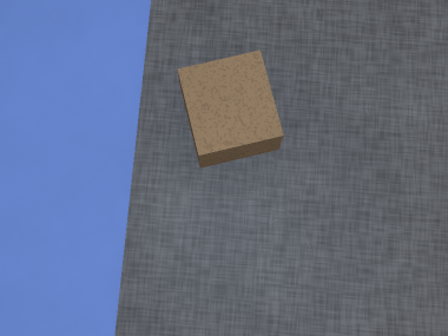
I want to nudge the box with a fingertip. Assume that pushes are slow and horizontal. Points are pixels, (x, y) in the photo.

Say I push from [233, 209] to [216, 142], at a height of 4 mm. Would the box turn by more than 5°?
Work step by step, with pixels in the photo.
In the photo, it goes mostly up.
The center of mass is at [229, 110]. Projected to the push's height, it's at [229, 116].
The push's line passes left of the center of mass.
Pushing up, left of the center of mass, turns it clockwise.
Answer: Yes
